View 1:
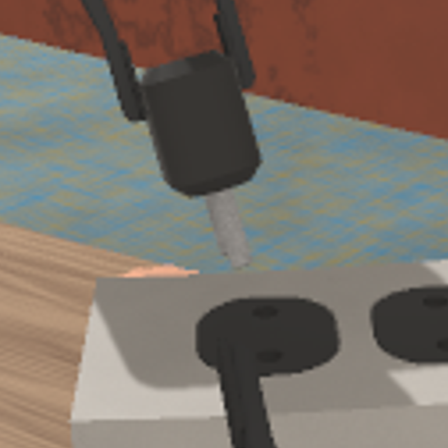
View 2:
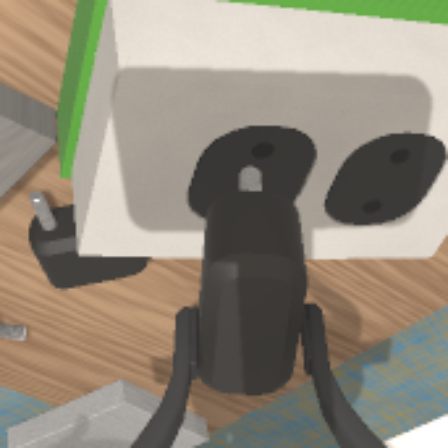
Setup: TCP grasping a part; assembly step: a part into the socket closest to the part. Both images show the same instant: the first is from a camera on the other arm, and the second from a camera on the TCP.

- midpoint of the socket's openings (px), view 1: (267, 333)
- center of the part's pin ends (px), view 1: (236, 259)
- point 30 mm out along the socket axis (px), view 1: (262, 192)
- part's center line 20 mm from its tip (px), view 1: (209, 163)
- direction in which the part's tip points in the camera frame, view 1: [0.28, 0.96, -0.09]
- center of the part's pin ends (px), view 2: (246, 211)
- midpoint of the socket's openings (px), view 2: (251, 178)
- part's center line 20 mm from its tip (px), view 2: (248, 267)
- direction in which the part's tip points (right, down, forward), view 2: [-0.04, -0.41, 0.91]
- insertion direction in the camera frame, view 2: [-0.20, -0.66, 0.72]
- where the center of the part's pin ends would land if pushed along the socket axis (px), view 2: (234, 162)
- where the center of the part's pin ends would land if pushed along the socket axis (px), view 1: (239, 323)
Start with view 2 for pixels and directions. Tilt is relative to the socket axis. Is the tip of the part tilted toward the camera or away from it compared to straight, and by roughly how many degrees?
Away from the camera, 19°
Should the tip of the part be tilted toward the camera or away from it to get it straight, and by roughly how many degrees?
Toward the camera, 19°
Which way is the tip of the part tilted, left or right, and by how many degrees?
Right, 6 degrees
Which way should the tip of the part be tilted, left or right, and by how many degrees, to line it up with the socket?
Left, 6 degrees
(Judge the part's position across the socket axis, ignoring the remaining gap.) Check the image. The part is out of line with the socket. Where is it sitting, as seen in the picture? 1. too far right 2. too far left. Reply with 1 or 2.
2
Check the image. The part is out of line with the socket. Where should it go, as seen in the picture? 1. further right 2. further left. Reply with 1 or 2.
1
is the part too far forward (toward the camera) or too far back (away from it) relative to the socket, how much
too far forward, 7 mm
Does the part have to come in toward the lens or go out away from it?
out
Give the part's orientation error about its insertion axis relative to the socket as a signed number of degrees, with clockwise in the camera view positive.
-8°
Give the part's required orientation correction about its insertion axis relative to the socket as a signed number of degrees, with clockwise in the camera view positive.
8°
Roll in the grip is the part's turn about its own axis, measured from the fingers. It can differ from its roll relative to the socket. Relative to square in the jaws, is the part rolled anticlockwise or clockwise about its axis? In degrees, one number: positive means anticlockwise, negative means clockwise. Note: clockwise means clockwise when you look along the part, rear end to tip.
-7
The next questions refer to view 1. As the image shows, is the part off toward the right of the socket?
No
